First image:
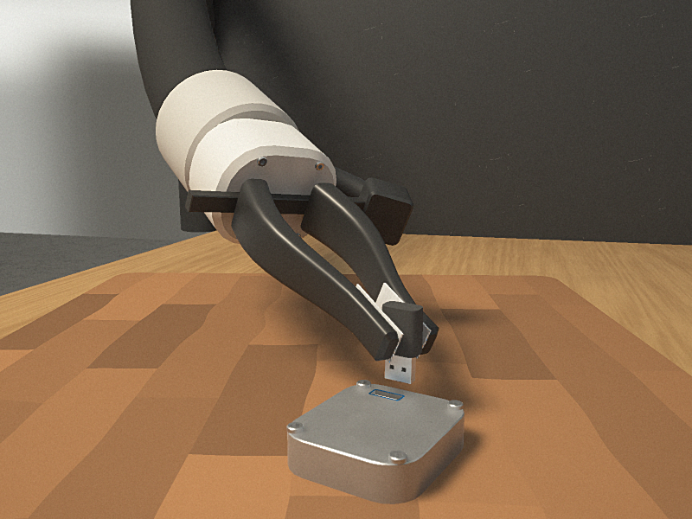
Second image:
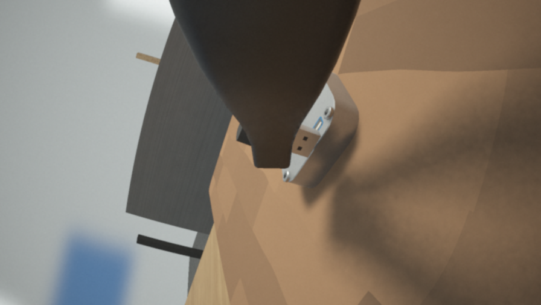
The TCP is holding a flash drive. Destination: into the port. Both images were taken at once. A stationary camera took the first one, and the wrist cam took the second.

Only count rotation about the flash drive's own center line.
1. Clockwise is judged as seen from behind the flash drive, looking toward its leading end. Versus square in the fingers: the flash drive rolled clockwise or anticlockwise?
anticlockwise
